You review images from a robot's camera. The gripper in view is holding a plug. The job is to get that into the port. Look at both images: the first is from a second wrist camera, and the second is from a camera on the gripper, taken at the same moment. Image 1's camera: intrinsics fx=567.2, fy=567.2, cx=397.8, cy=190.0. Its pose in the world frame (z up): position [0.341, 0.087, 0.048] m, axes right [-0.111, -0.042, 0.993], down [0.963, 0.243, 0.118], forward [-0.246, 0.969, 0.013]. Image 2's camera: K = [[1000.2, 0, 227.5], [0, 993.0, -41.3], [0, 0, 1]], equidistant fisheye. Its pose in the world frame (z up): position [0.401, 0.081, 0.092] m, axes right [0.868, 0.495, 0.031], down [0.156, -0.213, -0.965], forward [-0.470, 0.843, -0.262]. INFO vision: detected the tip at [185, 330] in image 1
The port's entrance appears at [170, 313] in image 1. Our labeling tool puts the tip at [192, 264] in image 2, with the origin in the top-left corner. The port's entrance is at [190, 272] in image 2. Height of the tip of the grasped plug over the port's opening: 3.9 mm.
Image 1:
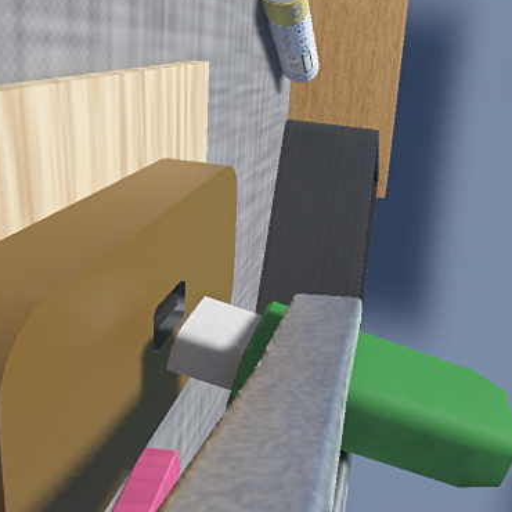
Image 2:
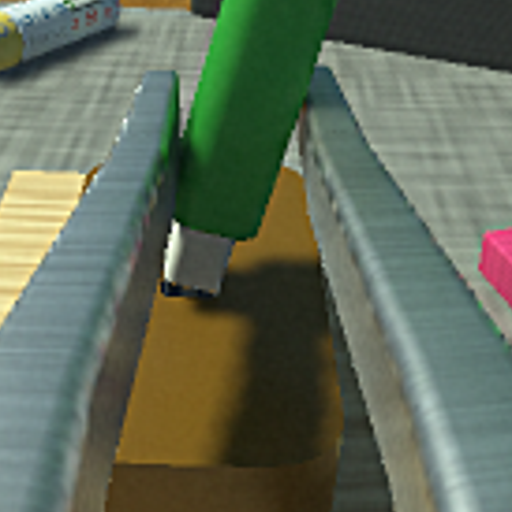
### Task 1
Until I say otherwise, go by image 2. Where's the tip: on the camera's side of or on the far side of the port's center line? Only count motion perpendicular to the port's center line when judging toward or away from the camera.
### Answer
Camera's side
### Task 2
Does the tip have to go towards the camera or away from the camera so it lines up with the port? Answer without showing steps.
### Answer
Away
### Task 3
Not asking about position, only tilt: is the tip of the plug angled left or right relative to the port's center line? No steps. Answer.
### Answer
Left
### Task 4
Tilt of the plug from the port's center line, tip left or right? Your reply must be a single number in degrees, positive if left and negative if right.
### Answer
14
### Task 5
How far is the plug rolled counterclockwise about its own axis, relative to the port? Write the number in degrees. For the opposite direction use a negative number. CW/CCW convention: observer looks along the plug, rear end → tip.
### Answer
0
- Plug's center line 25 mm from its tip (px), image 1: [341, 382]
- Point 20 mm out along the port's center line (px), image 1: [296, 328]
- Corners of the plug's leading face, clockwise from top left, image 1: [205, 292], [193, 330], [163, 372], [177, 330]
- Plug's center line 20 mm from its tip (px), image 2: [234, 133]
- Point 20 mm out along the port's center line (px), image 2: [193, 143]
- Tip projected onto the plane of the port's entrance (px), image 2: [191, 288]
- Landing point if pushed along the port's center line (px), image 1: [159, 327]
